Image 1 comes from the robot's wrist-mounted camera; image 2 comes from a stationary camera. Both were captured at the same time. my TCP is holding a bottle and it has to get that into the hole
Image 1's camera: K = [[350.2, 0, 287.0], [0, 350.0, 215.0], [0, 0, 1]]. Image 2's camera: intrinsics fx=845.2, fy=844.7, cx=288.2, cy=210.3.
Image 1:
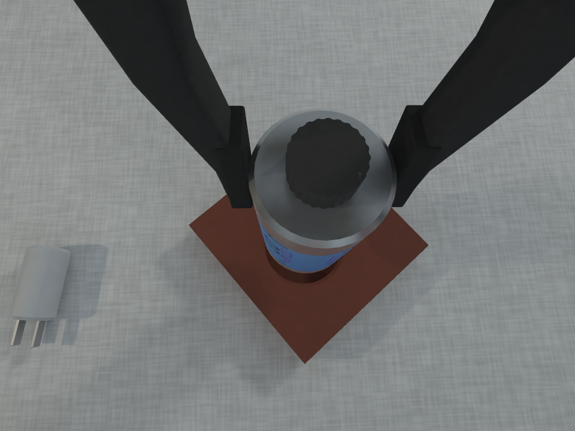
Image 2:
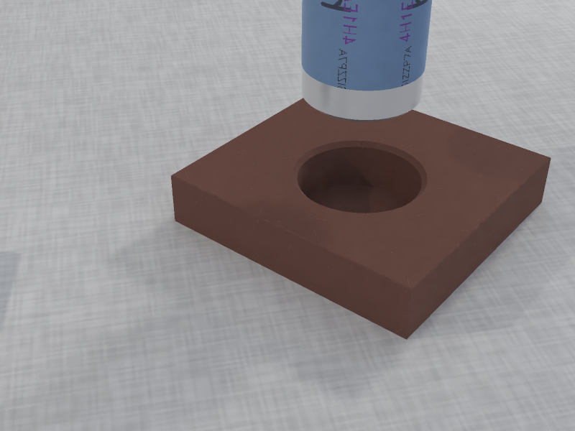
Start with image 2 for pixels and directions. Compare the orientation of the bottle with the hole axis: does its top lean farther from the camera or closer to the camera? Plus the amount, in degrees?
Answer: 0°
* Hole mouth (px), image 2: [359, 174]
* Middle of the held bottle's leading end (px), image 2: [361, 95]
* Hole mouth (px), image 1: [303, 244]
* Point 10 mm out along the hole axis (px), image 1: [304, 241]
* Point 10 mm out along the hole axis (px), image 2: [360, 153]
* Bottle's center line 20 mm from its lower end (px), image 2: [363, 46]
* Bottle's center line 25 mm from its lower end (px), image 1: [308, 221]
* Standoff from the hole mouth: 35 mm
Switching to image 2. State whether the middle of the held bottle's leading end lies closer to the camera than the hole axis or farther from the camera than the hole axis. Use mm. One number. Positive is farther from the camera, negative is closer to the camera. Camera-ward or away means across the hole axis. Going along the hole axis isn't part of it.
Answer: 1
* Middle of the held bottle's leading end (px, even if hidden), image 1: [305, 231]
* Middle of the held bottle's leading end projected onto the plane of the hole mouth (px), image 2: [356, 173]
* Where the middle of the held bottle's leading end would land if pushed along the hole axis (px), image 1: [301, 242]
